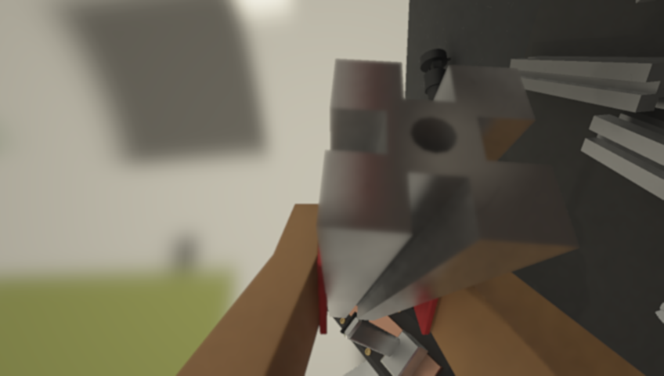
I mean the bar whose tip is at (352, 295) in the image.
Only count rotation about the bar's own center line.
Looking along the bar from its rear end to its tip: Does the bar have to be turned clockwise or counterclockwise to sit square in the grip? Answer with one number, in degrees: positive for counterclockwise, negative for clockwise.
4.6

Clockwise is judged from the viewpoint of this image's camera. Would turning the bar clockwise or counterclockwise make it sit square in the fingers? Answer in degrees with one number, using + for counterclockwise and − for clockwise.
4.6

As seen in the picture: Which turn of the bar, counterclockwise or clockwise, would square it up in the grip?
counterclockwise

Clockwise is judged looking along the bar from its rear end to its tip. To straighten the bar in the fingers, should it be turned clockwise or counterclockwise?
counterclockwise
